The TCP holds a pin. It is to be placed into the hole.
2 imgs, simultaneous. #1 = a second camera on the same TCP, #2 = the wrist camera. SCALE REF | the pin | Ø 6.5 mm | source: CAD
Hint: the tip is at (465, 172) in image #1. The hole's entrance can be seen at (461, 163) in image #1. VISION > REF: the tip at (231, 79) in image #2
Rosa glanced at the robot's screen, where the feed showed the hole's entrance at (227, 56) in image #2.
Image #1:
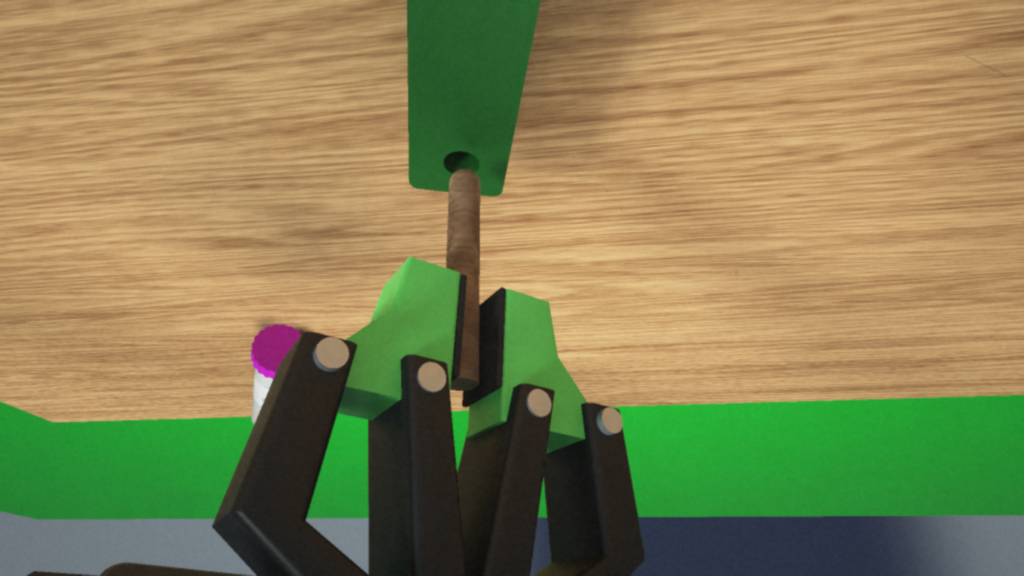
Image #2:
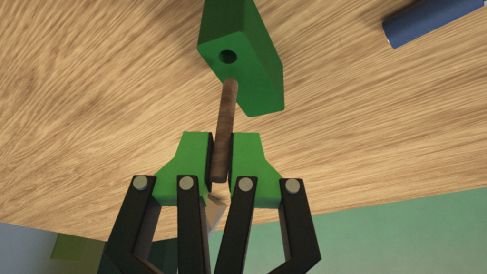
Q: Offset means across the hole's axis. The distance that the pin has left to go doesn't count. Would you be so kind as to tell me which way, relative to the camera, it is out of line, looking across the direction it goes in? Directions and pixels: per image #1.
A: Toward the camera

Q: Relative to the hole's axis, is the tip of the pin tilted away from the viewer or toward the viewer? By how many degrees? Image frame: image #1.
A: Toward, 1 degree

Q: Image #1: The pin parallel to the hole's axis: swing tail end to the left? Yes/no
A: Yes

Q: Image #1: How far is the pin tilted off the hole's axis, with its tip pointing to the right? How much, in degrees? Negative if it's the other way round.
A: -2
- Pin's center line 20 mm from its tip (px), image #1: (463, 254)
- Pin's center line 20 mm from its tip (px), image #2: (226, 117)
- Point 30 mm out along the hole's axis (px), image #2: (222, 114)
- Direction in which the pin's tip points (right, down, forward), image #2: [0.08, -0.86, 0.50]
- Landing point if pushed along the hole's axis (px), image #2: (232, 66)
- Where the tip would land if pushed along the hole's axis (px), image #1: (467, 145)

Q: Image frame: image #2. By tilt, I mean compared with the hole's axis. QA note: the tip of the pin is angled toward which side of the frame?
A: Right

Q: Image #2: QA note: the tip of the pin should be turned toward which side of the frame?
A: Left

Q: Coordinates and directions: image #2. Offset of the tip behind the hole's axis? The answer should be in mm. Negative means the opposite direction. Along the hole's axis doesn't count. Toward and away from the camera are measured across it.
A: 5.6
